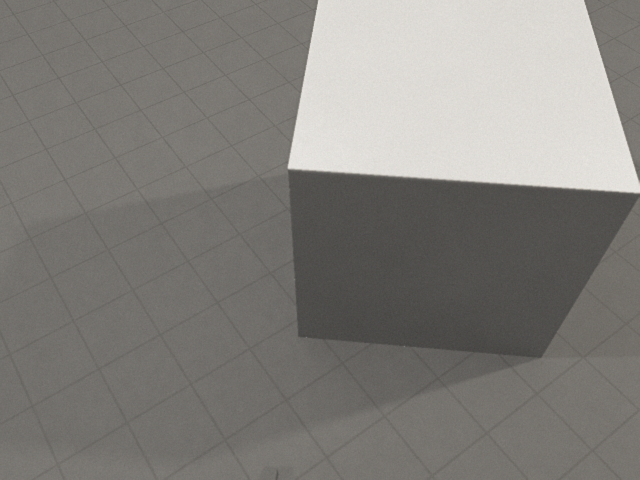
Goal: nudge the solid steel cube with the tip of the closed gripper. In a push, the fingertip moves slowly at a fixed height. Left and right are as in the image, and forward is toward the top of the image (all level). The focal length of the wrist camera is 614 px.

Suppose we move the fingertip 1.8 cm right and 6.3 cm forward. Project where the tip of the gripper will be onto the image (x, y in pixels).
[358, 231]

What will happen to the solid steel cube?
It slides, and turns clockwise by about 20° (seen from above).
